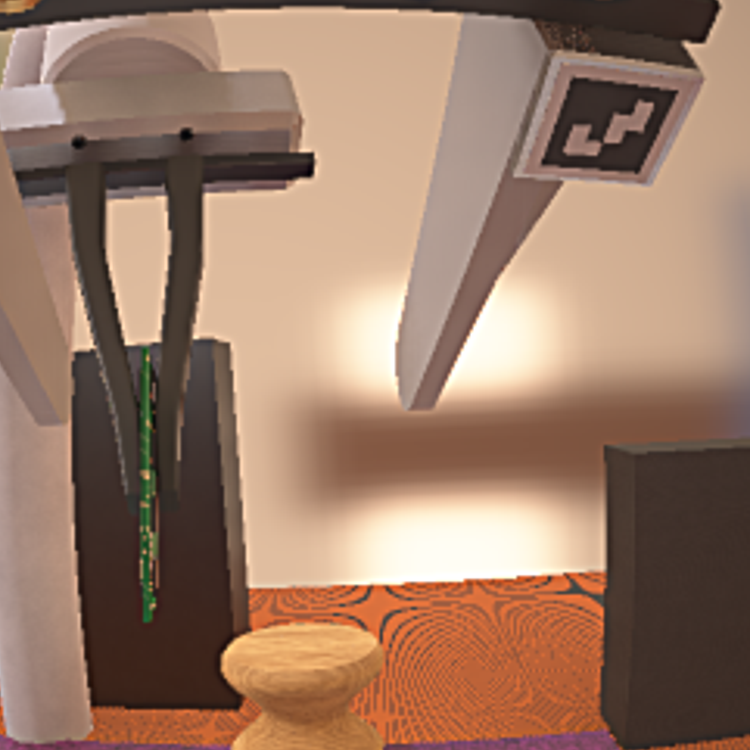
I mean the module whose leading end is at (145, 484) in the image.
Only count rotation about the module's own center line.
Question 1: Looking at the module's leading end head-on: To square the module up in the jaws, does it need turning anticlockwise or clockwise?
anticlockwise
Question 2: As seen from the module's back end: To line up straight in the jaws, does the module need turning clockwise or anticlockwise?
clockwise
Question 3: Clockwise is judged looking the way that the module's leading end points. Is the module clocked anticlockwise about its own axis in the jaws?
yes
